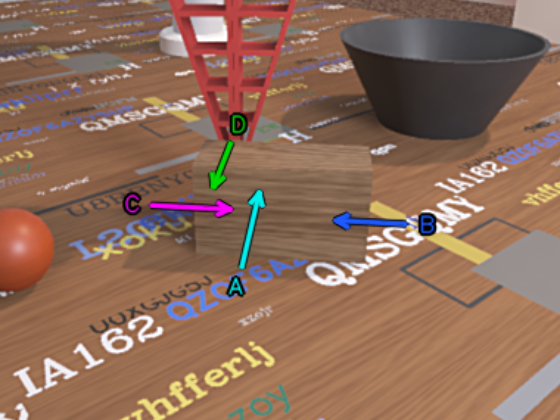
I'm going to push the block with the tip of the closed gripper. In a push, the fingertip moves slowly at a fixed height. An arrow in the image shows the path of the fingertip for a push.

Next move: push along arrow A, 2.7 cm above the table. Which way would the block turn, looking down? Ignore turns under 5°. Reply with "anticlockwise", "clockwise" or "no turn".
clockwise
